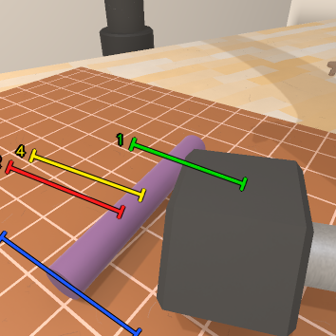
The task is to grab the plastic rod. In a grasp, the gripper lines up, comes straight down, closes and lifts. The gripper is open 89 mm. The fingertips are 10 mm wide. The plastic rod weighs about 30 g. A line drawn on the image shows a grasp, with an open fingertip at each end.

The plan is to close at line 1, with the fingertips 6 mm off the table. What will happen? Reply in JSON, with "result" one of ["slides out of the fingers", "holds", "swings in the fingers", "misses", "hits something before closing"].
{"result": "holds"}
